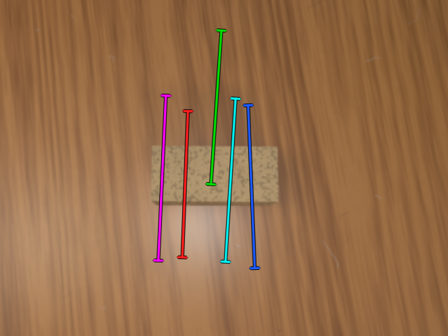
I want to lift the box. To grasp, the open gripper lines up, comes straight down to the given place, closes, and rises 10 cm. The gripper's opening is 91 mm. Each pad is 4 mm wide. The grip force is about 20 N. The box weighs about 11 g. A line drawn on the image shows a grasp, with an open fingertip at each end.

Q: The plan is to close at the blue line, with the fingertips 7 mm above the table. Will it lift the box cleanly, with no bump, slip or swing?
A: Yes.
